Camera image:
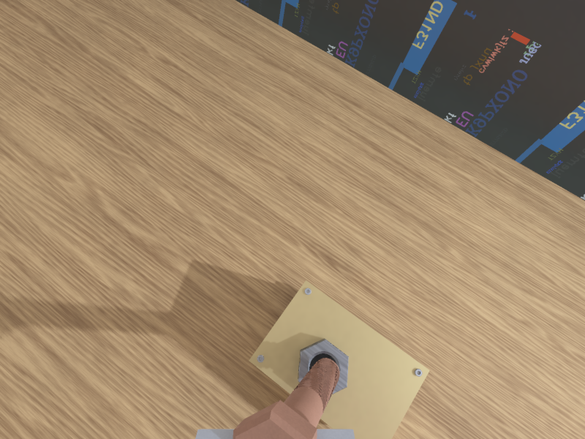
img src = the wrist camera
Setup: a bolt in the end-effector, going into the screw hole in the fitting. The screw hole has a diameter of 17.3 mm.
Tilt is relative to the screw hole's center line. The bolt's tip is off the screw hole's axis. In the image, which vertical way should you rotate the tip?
Down
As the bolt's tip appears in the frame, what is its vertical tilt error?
Tip tilted up
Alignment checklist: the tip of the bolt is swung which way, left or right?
right
